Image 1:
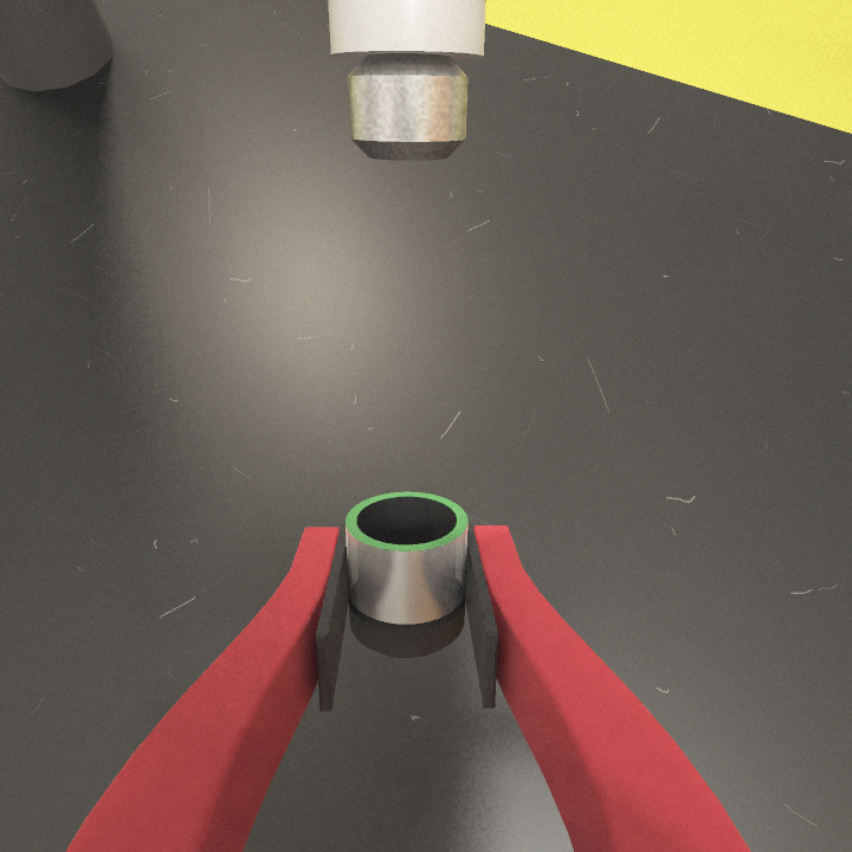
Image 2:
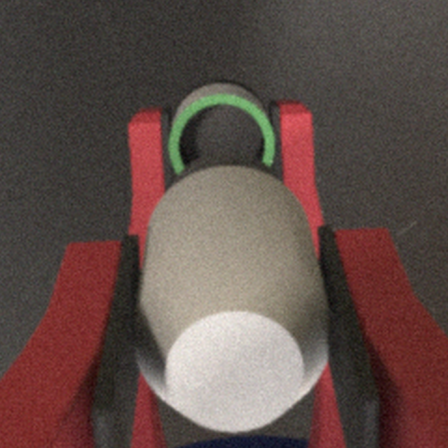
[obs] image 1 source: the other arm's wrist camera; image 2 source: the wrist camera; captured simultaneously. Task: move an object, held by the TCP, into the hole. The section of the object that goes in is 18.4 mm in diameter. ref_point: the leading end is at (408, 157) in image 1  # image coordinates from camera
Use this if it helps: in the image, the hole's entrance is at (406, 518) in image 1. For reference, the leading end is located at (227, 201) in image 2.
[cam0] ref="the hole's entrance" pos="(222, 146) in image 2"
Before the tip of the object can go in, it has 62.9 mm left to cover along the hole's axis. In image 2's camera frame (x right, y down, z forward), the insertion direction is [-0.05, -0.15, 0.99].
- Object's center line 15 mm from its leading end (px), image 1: (407, 48)
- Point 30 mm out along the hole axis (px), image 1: (406, 363)
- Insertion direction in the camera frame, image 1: [-0.01, 0.94, 0.34]
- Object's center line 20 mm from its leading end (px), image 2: (229, 263)
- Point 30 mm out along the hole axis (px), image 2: (223, 181)
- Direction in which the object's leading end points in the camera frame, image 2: [-0.05, -0.28, 0.96]
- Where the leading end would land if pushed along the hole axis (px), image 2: (222, 121)
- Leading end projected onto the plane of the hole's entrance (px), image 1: (409, 505)
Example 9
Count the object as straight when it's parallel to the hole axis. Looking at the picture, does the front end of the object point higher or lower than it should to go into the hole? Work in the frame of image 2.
higher
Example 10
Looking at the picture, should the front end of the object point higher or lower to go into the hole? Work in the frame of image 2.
lower
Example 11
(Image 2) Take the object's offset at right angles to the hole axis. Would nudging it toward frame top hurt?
Yes
